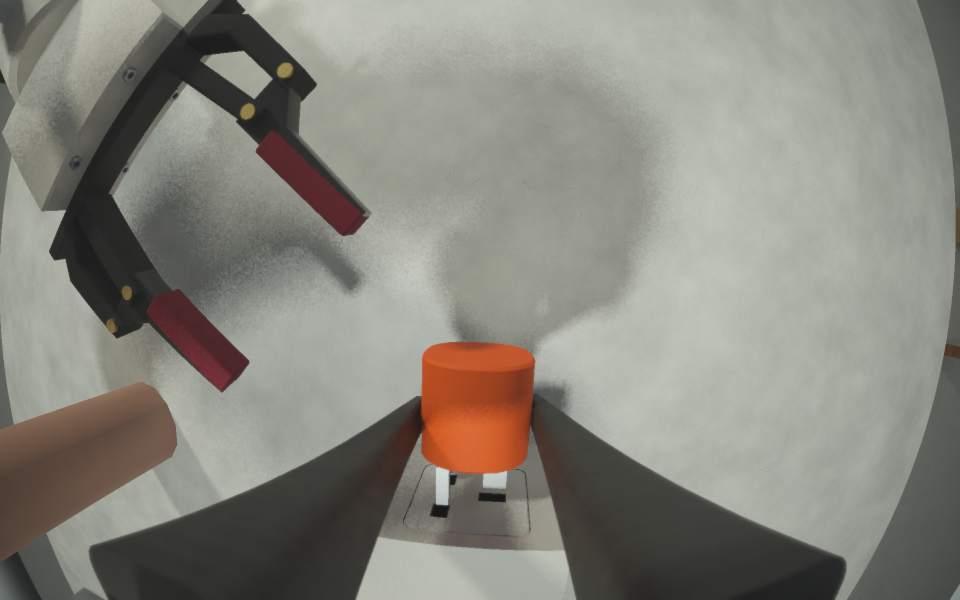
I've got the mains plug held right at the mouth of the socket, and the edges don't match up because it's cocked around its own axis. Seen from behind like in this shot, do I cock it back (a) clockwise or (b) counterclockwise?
a
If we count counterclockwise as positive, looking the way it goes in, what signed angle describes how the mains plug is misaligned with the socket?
2°
